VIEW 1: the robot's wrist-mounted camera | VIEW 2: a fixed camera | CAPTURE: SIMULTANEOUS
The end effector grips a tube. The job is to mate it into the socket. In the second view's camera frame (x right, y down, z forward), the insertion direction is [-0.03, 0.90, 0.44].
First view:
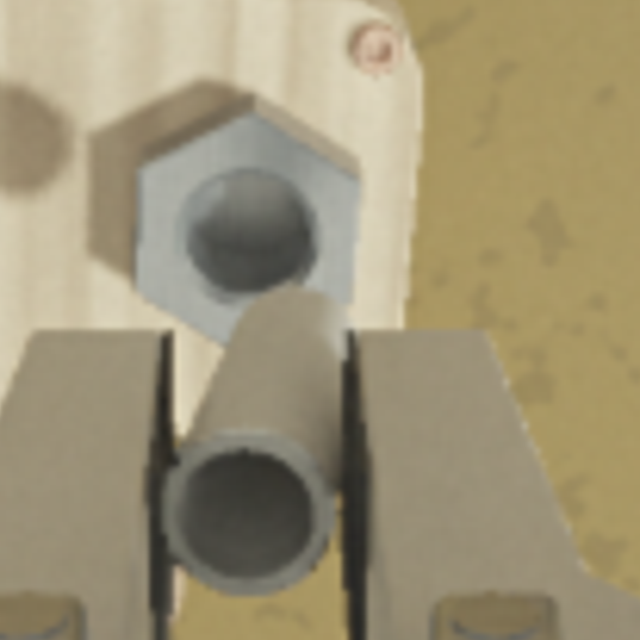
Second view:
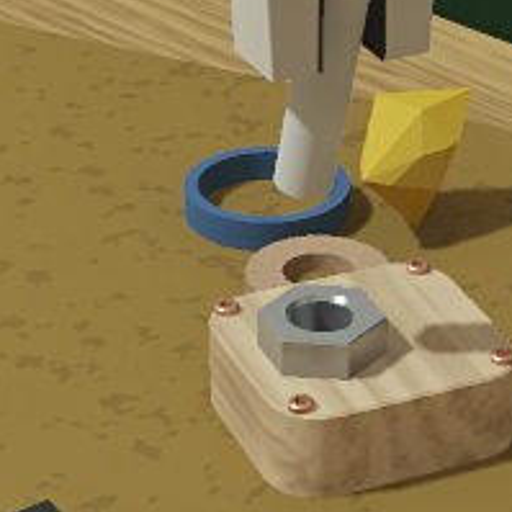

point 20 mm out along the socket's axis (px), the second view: (323, 228)
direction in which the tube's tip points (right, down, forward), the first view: [0.09, -0.29, 0.95]
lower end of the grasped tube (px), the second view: (303, 182)
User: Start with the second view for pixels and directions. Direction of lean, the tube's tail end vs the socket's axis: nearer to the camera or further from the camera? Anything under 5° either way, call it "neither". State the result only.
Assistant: nearer
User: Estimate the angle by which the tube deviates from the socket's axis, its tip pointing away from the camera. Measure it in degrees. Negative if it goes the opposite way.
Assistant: 6
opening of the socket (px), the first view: (247, 239)
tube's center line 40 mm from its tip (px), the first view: (257, 475)
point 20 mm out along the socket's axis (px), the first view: (246, 307)
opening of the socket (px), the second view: (322, 312)
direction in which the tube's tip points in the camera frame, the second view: [-0.19, 0.83, 0.52]
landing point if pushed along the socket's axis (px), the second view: (303, 318)
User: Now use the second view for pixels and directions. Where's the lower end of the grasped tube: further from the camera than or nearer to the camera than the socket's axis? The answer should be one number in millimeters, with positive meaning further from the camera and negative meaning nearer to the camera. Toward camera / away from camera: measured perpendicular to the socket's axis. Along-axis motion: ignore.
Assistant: -2.2
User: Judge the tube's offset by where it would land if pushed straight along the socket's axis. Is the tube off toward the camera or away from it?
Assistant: toward
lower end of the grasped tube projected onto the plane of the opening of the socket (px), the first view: (290, 237)
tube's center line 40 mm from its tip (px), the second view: (335, 11)
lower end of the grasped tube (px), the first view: (295, 352)
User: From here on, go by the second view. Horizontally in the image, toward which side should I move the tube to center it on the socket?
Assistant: The right.
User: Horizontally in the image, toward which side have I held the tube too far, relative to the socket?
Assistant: The left.
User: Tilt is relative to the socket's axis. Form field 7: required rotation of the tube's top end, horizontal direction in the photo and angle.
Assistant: Left, 9°
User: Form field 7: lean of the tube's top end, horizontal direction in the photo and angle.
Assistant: Right, 9°
